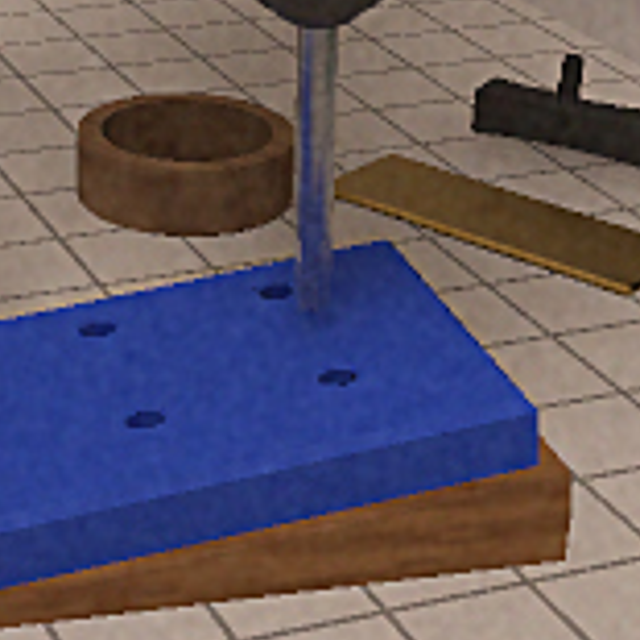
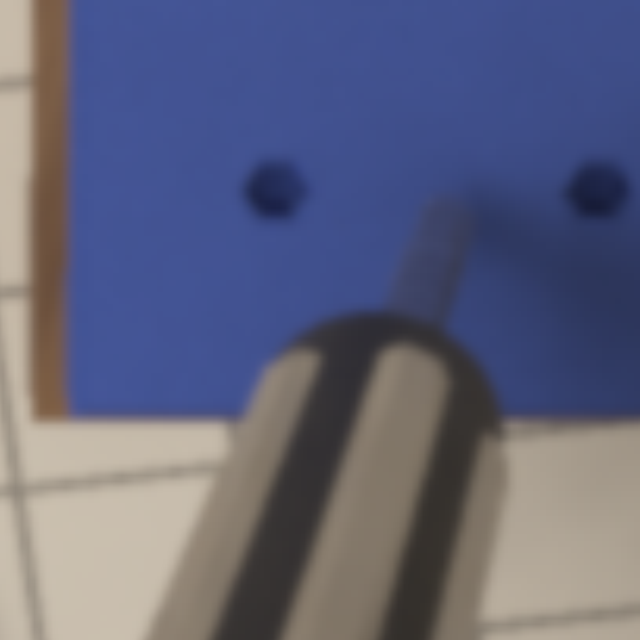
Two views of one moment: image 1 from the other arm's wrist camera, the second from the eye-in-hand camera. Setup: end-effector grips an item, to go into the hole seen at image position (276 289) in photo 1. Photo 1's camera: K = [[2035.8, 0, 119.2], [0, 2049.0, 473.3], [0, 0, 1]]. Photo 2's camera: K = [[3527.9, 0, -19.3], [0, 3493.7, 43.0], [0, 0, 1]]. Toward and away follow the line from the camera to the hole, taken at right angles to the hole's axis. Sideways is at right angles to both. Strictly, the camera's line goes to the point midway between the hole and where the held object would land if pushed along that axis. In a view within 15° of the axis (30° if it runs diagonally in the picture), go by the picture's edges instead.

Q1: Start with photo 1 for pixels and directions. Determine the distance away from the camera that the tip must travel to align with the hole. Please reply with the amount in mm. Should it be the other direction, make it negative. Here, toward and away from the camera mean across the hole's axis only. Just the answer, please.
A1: 10.6

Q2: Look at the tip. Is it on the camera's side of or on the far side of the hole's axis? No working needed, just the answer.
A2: Camera's side

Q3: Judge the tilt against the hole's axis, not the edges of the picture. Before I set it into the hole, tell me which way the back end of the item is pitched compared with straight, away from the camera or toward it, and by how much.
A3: Toward the camera by 12°

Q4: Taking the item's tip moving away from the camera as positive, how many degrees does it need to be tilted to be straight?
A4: -12°

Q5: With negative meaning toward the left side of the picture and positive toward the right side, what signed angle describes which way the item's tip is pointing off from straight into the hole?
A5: -4°

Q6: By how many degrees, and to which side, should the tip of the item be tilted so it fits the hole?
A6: 4° to the right
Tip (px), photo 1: (312, 301)
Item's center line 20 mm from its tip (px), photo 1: (315, 157)
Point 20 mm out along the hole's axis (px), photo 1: (264, 133)
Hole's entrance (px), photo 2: (600, 192)
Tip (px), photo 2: (445, 220)
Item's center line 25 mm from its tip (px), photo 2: (408, 336)
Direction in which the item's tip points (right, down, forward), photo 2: [0.22, -0.25, 0.94]
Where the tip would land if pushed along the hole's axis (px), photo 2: (439, 206)
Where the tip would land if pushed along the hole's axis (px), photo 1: (313, 327)
